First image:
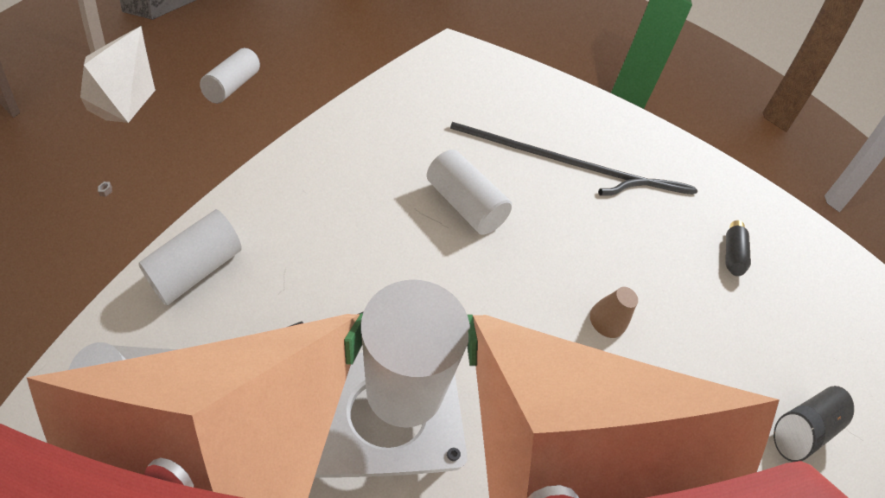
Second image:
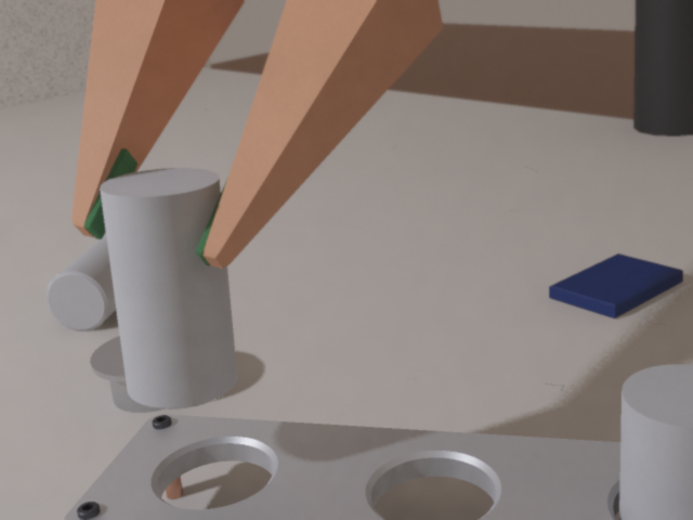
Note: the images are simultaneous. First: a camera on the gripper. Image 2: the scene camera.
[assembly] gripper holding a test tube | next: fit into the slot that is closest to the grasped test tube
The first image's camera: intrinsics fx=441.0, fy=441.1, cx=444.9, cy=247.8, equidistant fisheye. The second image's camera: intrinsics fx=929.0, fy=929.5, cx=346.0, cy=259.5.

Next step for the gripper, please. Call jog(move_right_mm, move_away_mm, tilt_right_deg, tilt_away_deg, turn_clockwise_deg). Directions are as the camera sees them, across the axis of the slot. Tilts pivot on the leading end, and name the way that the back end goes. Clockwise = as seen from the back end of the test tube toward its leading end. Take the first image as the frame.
jog(-5.1, -0.8, 1, 3, 0)
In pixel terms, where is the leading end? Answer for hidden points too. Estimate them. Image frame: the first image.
[404, 391]
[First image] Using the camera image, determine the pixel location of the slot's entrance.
[387, 411]
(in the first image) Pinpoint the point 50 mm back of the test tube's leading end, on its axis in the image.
[415, 330]
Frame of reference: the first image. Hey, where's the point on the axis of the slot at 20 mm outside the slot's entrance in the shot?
[389, 394]
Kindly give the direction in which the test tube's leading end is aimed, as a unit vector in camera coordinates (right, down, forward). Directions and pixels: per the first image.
[-0.13, 0.60, 0.79]
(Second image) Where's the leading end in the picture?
[183, 385]
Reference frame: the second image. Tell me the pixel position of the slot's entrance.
[214, 470]
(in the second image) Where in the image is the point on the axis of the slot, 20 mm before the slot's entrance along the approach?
[203, 403]
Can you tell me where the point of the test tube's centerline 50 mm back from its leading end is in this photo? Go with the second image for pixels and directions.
[161, 193]
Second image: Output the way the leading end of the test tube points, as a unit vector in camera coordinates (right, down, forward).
[0.04, 0.95, 0.32]
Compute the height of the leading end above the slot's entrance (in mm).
24 mm
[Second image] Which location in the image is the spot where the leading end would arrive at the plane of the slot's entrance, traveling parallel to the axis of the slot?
[197, 468]
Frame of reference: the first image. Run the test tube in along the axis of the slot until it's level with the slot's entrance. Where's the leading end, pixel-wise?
[400, 412]
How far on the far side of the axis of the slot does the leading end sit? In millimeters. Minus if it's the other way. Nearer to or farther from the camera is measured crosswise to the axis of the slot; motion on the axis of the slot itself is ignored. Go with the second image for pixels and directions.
3
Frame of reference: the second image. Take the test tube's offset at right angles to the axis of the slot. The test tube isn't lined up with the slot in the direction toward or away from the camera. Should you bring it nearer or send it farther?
Nearer
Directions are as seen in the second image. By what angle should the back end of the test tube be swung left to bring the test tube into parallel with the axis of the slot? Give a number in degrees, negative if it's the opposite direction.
3
